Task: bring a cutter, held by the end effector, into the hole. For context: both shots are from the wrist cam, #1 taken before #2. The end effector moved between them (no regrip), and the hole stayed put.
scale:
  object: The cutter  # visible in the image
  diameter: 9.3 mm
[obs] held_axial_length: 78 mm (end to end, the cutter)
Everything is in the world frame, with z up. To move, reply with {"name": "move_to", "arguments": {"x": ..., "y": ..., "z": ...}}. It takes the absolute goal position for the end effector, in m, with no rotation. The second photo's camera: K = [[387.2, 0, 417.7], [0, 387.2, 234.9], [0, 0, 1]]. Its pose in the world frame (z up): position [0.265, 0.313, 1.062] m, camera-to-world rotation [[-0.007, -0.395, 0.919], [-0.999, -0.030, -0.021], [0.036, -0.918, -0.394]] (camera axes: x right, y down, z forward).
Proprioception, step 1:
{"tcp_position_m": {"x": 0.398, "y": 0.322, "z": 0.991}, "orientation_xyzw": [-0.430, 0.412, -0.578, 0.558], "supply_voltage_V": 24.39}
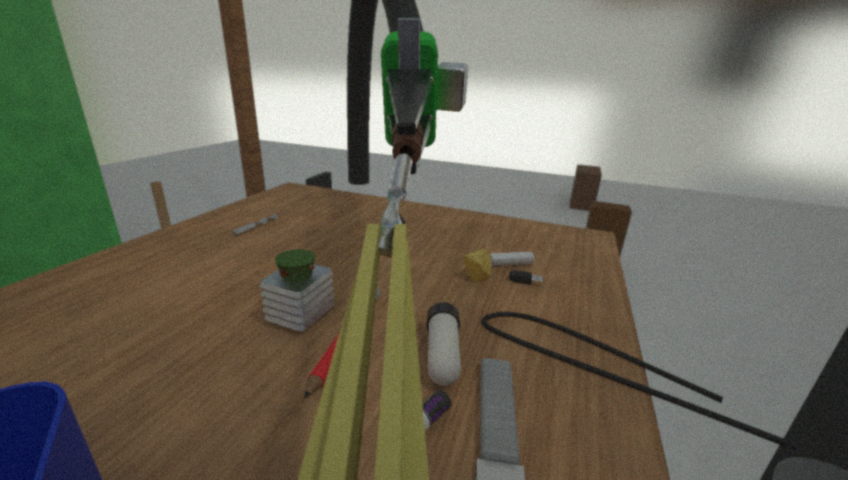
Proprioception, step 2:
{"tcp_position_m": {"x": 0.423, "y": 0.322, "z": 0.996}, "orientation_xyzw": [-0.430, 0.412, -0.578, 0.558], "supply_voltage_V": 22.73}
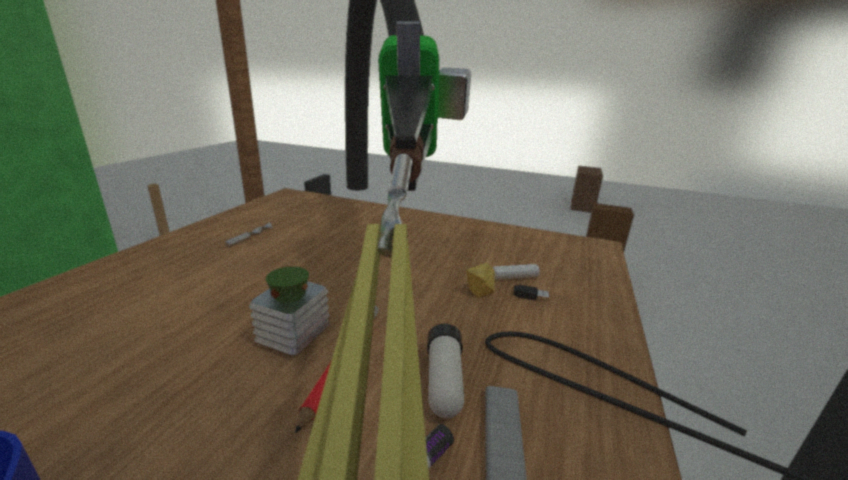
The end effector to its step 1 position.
{"name": "move_to", "arguments": {"x": 0.398, "y": 0.322, "z": 0.991}}

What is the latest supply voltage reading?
22.73 V

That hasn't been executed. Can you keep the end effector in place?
{"name": "move_to", "arguments": {"x": 0.423, "y": 0.322, "z": 0.996}}

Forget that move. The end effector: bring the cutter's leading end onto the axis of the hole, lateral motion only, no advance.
{"name": "move_to", "arguments": {"x": 0.425, "y": 0.321, "z": 0.985}}
